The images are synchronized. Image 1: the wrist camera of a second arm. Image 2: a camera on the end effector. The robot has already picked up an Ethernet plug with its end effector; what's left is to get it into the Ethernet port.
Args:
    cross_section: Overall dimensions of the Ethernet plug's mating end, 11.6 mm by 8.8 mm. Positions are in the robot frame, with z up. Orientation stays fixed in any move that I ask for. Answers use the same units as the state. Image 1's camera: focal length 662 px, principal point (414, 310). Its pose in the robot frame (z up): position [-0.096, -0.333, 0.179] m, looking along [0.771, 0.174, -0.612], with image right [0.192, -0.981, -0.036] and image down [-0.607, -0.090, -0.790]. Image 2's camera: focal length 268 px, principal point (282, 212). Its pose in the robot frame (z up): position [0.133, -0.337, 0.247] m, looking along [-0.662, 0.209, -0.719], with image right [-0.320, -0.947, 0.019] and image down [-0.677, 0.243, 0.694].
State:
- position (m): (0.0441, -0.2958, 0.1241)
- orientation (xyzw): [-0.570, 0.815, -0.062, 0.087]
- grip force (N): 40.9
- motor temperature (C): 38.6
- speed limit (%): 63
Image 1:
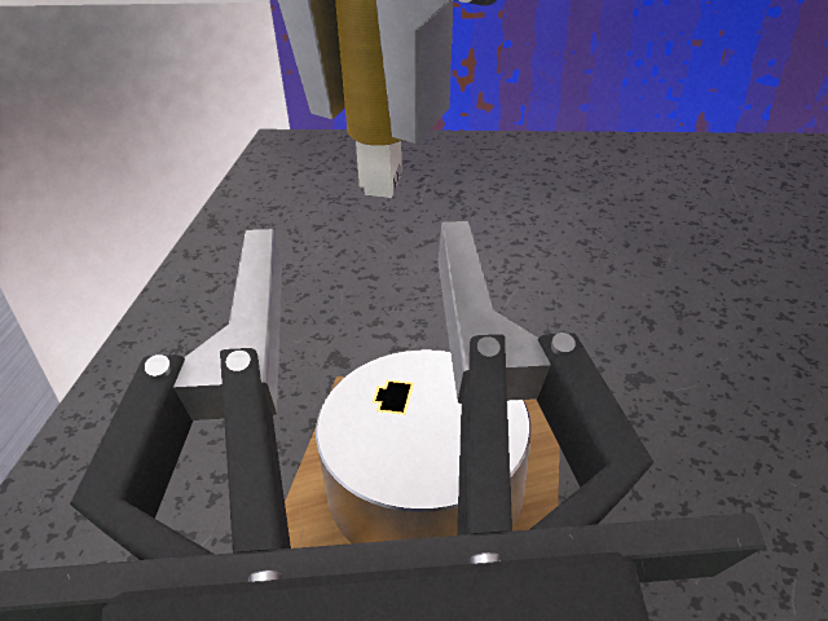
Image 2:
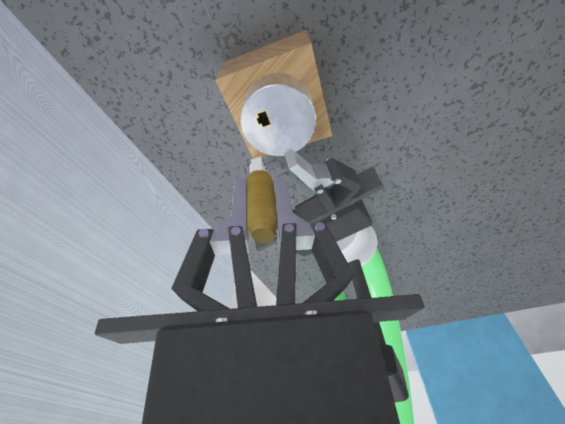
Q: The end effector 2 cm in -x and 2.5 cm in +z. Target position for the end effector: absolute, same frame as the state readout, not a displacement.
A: (0.0241, -0.2958, 0.1491)

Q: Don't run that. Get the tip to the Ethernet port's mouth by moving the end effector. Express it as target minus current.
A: (-0.0028, 0.0002, -0.0704)
